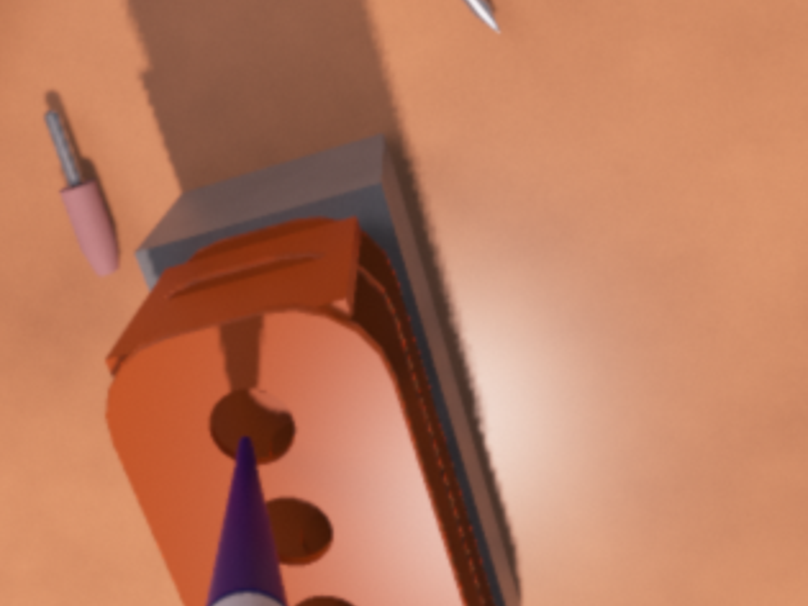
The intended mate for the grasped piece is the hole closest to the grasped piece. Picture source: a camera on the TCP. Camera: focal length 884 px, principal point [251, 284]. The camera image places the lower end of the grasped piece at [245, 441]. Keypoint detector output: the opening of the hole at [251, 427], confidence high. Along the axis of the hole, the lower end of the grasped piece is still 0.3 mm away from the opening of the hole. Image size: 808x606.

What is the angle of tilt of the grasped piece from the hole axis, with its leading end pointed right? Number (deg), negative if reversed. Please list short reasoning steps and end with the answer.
Leading end at [245, 441]
30 mm back along its center line: [246, 564]
If it were straight, that would be at [206, 577]
The difference has a component of 35.1 px right
At about 8.51 px/mm, that's 35.1 / 8.51 = 4.1 mm
Its tail end leans asin(4.1 / 30) = 8° that way, so its leading end points left
Final answer: -8

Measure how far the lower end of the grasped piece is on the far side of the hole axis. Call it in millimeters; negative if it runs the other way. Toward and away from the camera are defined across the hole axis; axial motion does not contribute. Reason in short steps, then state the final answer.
Leading end at [245, 441], hole at [251, 427]
Gap along the axis ≈ 0.3 mm
Pushed straight in, it lands at [245, 440]
Its miss has a component of 14.0 px farther from the camera
Scale that way ≈ 5.71 px/mm
Offset = 14.0 / 5.71 = 2.5 mm
Final answer: 2.5

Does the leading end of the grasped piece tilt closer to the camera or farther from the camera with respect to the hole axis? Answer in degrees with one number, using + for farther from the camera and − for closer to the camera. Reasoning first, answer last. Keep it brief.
Leading end at [245, 441]
30 mm back along its center line: [246, 564]
If it were straight, that would be at [206, 577]
The difference has a component of 21.8 px closer to the camera
At about 6.71 px/mm, that's 21.8 / 6.71 = 3.2 mm
Its tail end leans asin(3.2 / 30) = 6° that way, so its leading end points farther from the camera
Final answer: 6
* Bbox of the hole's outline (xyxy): [208, 389, 295, 465]
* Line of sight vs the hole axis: 32 degrees
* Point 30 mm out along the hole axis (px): [213, 561]
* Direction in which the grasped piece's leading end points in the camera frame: [-0.01, -0.31, 0.95]
